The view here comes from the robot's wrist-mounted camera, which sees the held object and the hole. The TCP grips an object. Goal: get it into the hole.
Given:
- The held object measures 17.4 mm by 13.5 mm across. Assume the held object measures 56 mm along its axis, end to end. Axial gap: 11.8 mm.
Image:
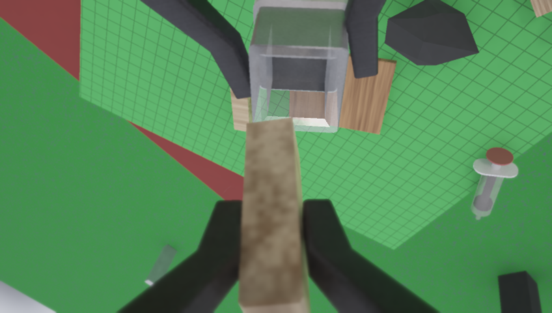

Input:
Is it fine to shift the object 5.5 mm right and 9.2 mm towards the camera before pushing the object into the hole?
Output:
No. Tilt the object's back end 5° left, pivoting on its tip. Roll it 9° clockwise, as seen from its back end. Then make that move, and push it straight in.

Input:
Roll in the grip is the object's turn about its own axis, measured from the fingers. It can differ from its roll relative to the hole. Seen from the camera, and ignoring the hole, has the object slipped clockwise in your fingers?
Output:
No

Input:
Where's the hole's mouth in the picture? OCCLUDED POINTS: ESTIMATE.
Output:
(296, 93)

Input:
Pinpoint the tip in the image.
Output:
(274, 139)

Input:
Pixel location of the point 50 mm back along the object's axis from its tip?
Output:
(276, 295)

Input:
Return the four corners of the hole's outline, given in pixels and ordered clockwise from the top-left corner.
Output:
(265, 59), (331, 62), (324, 122), (266, 119)

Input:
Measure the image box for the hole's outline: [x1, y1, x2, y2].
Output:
[265, 59, 331, 122]

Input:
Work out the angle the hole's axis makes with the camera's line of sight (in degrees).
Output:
38°

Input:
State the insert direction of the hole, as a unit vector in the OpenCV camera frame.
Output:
[0.08, -0.73, 0.68]

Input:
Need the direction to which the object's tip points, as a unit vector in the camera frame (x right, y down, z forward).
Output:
[-0.01, -0.74, 0.68]

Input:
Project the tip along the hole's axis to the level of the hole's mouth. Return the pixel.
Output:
(277, 114)

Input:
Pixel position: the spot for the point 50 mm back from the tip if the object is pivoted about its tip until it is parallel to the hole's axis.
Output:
(255, 294)
